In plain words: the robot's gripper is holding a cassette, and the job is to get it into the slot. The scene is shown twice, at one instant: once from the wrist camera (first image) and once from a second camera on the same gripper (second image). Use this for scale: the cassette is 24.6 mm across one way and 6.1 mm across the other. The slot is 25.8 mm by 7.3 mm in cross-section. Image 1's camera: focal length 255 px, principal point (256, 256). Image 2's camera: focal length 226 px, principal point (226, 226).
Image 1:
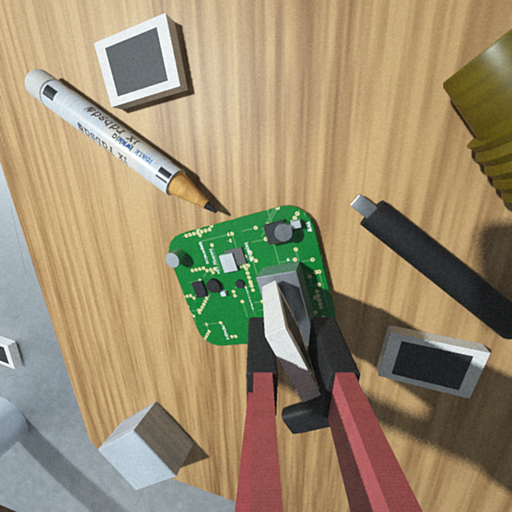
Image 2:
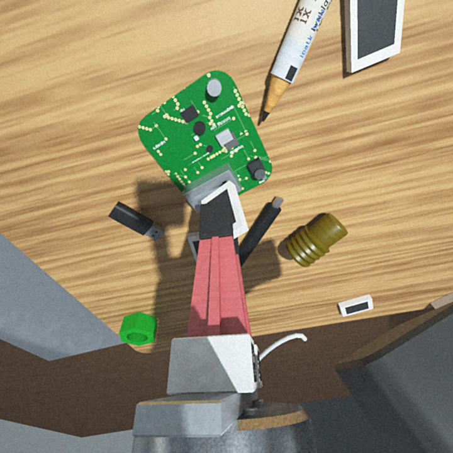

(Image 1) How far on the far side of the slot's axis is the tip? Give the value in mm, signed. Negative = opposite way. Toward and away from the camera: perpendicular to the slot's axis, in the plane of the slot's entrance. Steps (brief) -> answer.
Image 1: tip at (281, 308), slot at (286, 312)
Image 2: tip at (217, 192), slot at (212, 193)
Let g be the gap along the axis, d the offset away from image 1's camera, and s the offset to the right in image 1
s ≈ -2.4 mm
In image 1 it looks -1.0 mm out along the axis: 0.54 g + 0.84 d + 0.02 s = -1.0
In image 2 it looks 3.7 mm across the axis (right is positive): -1.0 d - 0.02 s = 3.7
Solving: g = 3.9 mm, d = -3.7 mm
So: -3.7
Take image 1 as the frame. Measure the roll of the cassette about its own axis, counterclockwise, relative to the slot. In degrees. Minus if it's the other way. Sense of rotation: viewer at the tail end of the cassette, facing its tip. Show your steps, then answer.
Across its tip, its midline runs from (275, 311) to (288, 305)
Matched to the slot, that would run from (274, 309) to (288, 306)
So it's rolled about 11° counterclockwise
So: 11
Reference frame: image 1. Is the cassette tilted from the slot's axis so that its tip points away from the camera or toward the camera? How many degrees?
9° away
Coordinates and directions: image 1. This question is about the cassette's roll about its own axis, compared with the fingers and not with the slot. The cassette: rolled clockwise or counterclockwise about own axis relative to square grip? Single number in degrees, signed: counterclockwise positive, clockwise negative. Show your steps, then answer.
Across its tip, its midline runs from (275, 311) to (288, 305)
Square in the fingers, that would run from (274, 308) to (288, 308)
So it's rolled about 27° counterclockwise
So: 27
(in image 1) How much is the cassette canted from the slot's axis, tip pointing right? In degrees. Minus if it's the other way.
-15
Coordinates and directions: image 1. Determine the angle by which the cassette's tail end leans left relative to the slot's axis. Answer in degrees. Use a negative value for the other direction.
-15
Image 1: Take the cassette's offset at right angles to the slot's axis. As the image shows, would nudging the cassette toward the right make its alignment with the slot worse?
No
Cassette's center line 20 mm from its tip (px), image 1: (287, 333)
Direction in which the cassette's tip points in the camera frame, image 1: [0.00, -0.25, 0.97]
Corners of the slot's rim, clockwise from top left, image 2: (193, 197), (226, 180), (231, 188), (199, 204)
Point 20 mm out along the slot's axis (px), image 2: (212, 209)
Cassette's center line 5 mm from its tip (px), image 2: (219, 198)
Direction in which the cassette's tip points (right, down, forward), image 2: [-0.19, -0.80, 0.57]
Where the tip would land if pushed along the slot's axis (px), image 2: (217, 190)
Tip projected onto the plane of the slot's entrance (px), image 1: (283, 303)
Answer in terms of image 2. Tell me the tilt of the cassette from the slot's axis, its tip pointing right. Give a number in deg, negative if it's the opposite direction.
-8
